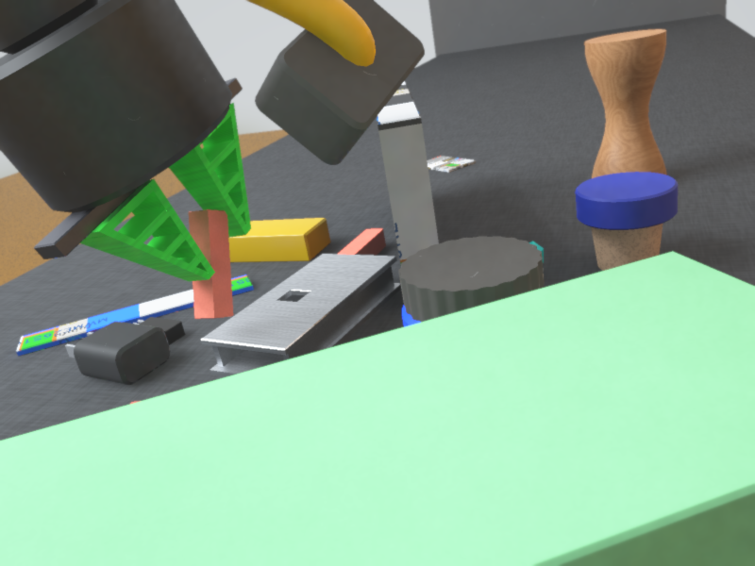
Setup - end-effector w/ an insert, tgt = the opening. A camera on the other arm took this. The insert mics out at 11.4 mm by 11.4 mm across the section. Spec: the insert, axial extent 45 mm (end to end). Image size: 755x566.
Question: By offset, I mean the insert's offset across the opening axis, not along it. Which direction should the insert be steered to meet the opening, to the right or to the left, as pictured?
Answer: It should be steered to the right.
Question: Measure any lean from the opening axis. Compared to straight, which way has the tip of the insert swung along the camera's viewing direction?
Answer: Toward the camera
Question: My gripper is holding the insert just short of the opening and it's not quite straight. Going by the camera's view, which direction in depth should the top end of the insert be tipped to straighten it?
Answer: Toward the camera
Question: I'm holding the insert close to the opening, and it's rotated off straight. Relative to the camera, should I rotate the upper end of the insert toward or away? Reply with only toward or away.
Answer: toward
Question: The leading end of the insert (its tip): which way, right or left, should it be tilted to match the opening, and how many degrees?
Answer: Right, 11°
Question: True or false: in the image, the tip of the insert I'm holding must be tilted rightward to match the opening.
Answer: True
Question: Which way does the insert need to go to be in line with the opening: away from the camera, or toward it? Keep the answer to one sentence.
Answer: It needs to go away from the camera.
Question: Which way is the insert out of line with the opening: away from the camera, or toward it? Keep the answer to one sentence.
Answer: It is out of line toward the camera.
